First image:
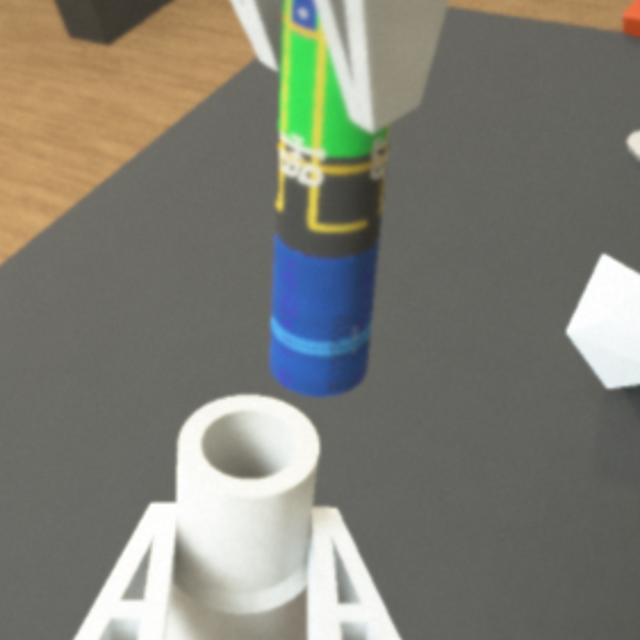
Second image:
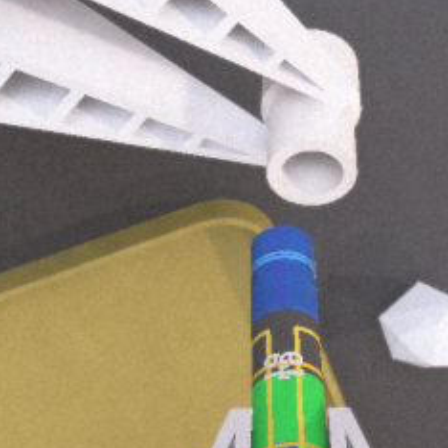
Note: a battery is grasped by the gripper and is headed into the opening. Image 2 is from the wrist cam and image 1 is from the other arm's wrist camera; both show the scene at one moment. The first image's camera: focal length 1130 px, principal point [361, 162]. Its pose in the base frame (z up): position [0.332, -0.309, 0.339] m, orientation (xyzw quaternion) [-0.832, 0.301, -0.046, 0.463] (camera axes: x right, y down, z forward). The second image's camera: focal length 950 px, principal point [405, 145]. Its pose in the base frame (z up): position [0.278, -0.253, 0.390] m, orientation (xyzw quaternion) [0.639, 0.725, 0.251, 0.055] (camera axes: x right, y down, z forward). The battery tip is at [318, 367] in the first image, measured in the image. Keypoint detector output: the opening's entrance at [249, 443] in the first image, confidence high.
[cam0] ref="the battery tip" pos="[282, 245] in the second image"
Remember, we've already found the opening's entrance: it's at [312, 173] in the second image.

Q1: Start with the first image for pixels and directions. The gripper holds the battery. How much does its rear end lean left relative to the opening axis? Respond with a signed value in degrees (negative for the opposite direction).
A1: 2
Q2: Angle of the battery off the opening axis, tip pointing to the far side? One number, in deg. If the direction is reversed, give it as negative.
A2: -1
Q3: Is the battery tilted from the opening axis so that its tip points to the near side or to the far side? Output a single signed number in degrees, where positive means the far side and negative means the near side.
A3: -1
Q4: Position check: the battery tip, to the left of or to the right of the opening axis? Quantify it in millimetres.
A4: Right, 7 mm
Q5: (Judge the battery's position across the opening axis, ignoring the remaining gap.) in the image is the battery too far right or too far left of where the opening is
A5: too far right
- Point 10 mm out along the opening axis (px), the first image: [254, 376]
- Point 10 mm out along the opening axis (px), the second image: [312, 215]
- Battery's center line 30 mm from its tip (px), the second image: [287, 399]
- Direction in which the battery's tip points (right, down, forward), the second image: [-0.12, -0.67, 0.73]
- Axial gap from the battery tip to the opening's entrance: 13 mm
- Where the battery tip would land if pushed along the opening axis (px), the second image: [283, 192]
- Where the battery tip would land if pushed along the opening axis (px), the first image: [309, 452]
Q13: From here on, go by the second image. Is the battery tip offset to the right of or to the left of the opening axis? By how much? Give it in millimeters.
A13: Left, 5 mm
